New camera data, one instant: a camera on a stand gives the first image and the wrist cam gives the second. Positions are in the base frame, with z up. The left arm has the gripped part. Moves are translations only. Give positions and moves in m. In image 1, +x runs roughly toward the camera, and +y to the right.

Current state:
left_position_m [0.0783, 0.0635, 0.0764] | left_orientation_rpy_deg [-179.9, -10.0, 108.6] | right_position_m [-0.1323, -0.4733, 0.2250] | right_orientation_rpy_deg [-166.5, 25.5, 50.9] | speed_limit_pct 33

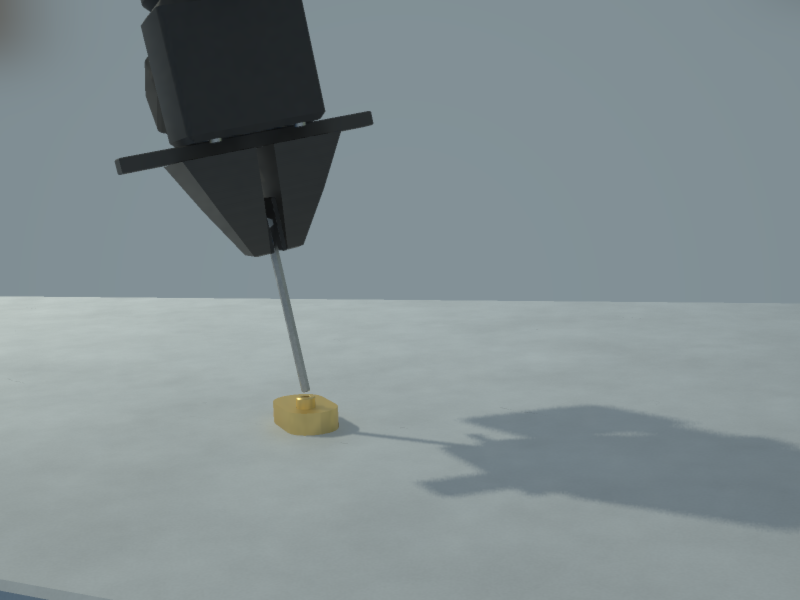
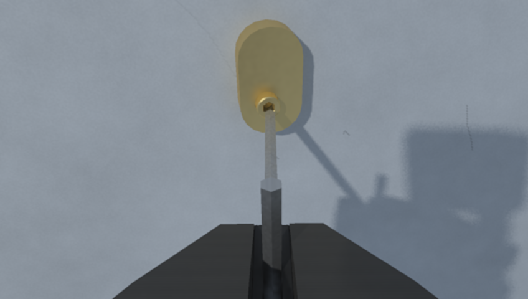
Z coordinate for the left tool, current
0.0764 m
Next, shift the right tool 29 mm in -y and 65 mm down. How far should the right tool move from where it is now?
[0.0000, -0.0290, -0.0650]
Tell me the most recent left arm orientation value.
[-179.9, -10.0, 108.6]
